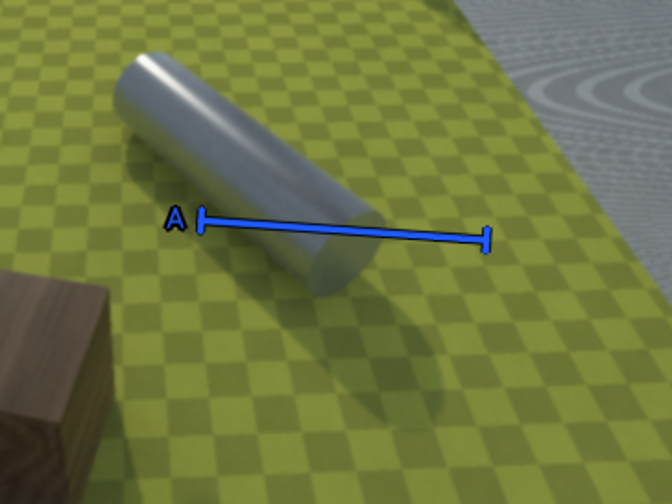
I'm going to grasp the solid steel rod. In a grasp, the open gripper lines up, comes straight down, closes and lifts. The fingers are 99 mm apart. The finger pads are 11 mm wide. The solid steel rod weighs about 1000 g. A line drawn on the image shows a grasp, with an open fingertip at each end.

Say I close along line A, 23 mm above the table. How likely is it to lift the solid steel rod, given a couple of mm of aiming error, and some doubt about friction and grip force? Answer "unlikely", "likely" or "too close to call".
unlikely
